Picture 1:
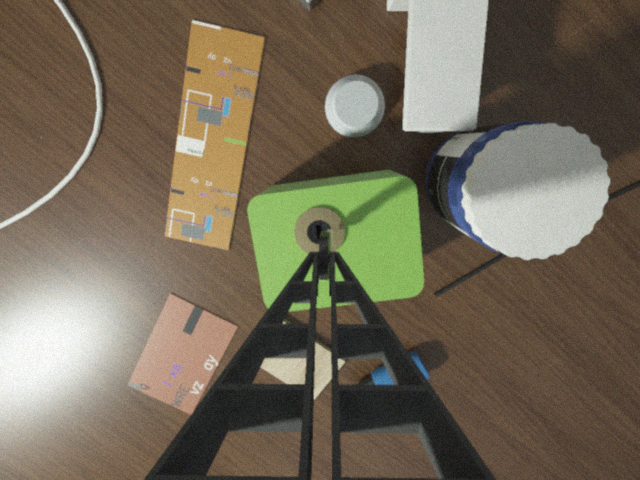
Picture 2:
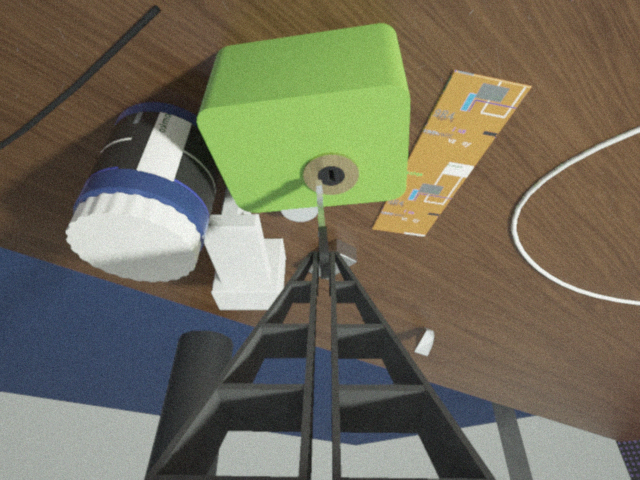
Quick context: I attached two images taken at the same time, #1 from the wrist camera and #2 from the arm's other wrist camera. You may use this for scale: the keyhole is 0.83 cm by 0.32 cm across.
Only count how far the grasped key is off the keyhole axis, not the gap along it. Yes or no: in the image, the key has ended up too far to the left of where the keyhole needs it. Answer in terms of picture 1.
No
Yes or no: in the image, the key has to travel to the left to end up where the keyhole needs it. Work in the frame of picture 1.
Yes
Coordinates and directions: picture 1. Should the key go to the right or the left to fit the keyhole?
It should go to the left.
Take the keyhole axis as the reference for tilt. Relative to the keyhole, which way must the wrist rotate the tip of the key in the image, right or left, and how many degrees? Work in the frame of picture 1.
Left, 3 degrees
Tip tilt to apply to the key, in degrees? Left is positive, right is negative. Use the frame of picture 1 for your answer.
+3°
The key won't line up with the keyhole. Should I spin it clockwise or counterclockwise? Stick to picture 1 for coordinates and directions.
Spin it 7° counterclockwise.
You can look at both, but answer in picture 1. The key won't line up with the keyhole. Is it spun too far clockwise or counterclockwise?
It's spun 7° too far clockwise.
